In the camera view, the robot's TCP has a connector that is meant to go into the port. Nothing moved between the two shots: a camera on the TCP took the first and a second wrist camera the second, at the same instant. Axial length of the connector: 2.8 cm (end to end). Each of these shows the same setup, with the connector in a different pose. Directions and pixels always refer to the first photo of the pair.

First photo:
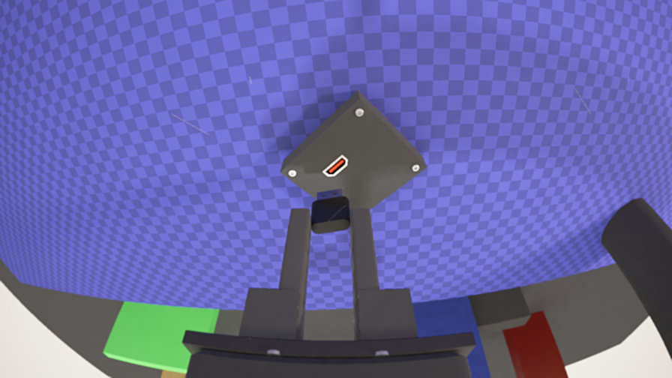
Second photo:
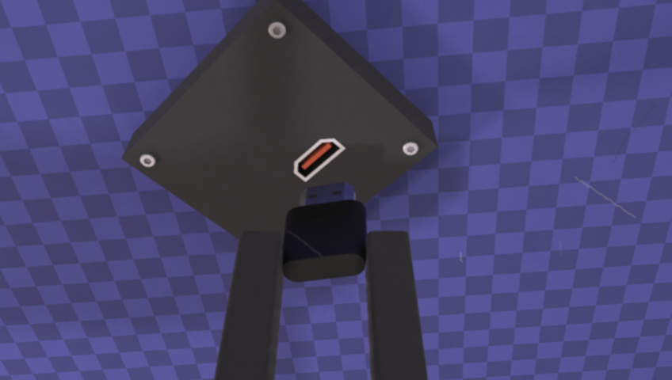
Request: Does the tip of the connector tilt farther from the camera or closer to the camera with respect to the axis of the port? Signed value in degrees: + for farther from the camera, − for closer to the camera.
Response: +2
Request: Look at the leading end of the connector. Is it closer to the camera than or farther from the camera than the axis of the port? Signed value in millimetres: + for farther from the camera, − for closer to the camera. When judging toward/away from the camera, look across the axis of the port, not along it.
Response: +4

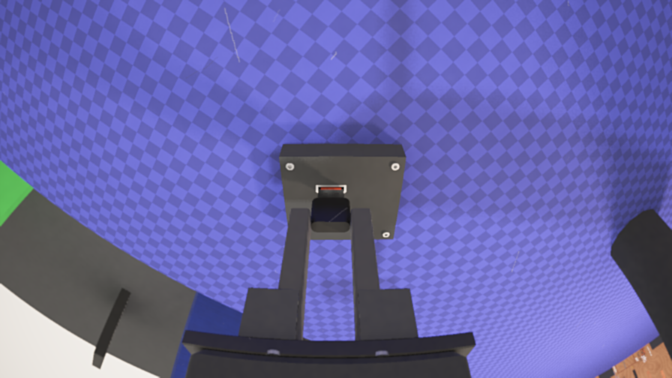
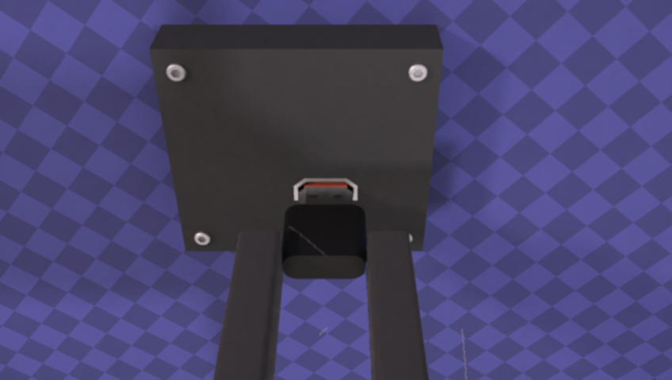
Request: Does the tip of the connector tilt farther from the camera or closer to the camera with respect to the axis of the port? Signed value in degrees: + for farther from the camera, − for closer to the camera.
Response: 0
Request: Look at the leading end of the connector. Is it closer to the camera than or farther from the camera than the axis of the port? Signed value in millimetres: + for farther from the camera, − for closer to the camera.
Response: 0

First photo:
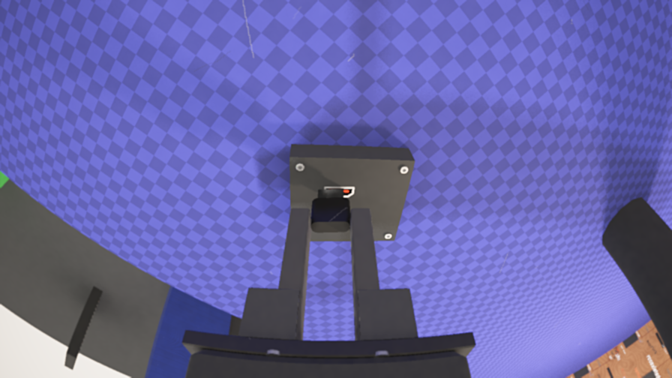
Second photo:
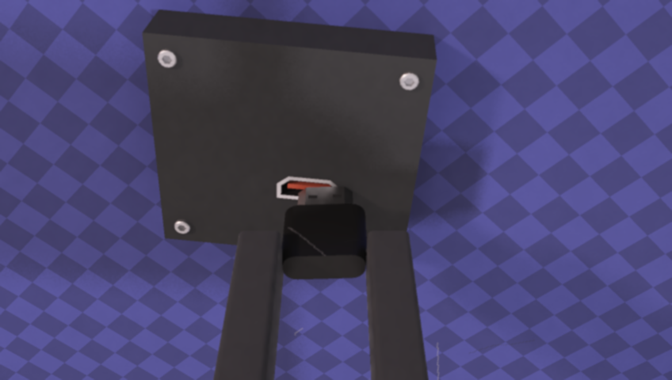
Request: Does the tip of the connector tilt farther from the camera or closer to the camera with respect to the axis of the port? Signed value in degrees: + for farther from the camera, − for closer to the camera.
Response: +1
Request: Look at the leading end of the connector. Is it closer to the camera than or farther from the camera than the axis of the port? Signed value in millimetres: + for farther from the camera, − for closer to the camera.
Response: -1
